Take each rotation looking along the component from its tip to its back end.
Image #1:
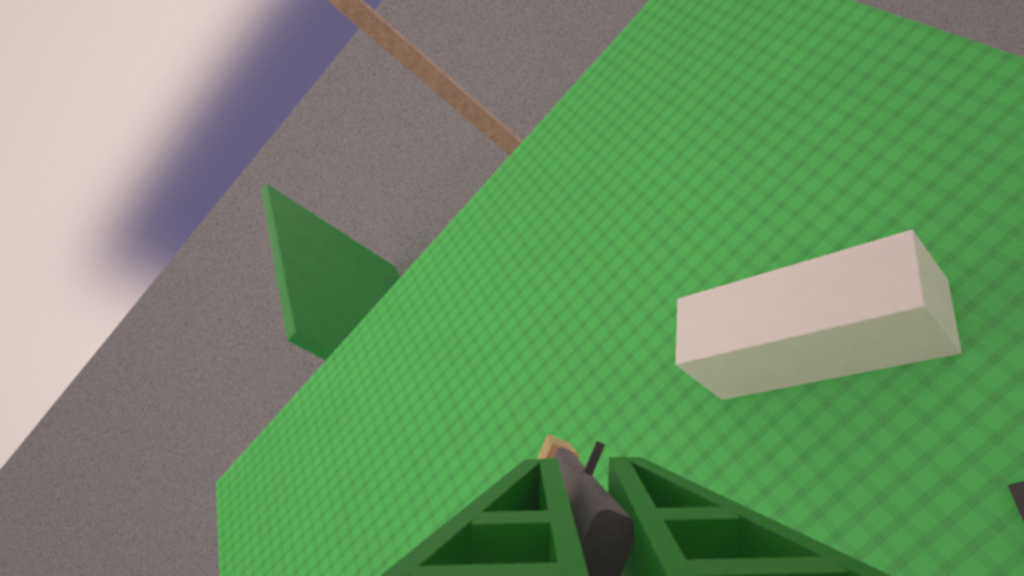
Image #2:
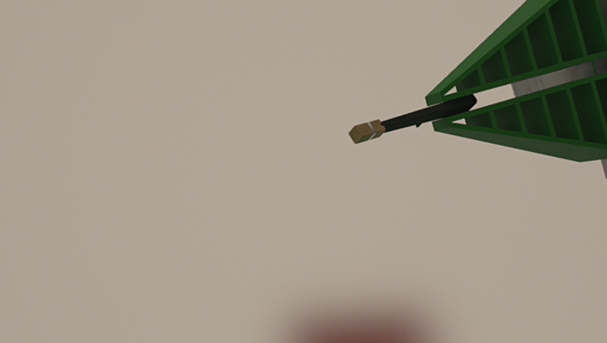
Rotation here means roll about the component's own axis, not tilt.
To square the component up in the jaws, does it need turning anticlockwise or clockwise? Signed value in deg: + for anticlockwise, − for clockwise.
-25
